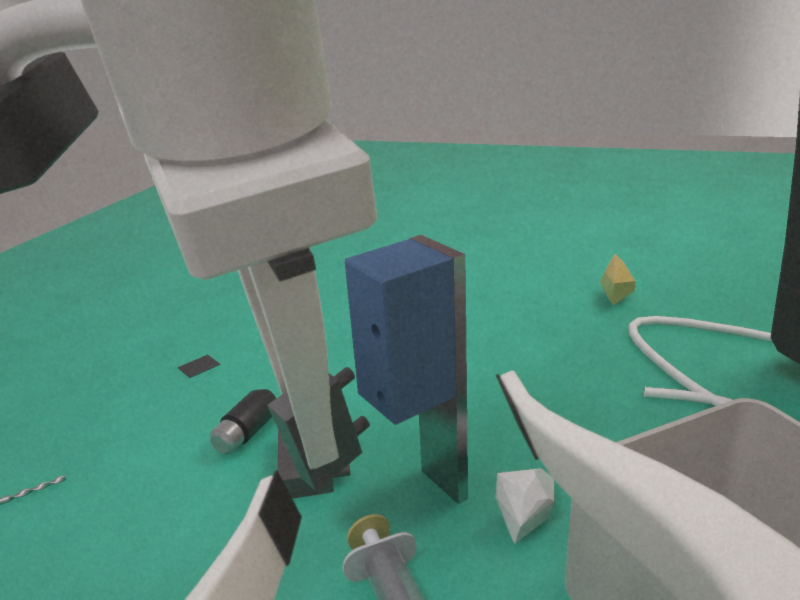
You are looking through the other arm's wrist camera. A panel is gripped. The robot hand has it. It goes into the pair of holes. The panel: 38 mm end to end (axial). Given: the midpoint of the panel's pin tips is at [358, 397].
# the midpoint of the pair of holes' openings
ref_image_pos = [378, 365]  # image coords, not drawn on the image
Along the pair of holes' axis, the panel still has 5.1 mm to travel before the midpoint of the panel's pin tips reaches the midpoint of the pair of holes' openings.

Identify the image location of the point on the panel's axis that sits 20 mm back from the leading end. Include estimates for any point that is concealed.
[324, 424]

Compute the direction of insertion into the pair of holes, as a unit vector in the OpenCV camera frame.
[0.82, -0.29, 0.49]

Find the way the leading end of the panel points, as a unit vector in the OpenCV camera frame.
[0.71, -0.54, 0.45]

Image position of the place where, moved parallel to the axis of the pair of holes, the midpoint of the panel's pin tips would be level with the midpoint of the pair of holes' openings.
[368, 393]

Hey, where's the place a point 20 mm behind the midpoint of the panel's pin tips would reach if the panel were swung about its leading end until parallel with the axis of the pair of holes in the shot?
[319, 414]

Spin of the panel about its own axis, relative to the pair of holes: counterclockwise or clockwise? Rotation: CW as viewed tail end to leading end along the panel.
Clockwise

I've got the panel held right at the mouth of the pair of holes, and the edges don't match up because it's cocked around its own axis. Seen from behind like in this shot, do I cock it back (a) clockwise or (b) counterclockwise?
b

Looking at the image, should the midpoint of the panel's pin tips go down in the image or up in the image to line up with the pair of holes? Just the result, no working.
Up

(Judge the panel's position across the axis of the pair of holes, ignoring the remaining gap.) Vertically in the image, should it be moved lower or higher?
Higher

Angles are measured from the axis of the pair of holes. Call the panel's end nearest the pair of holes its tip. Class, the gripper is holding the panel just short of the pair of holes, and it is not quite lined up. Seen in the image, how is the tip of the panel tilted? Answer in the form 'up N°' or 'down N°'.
up 15°

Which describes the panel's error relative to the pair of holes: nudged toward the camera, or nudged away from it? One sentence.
It's nudged away from the camera.

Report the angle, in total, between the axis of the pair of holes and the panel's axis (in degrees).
15
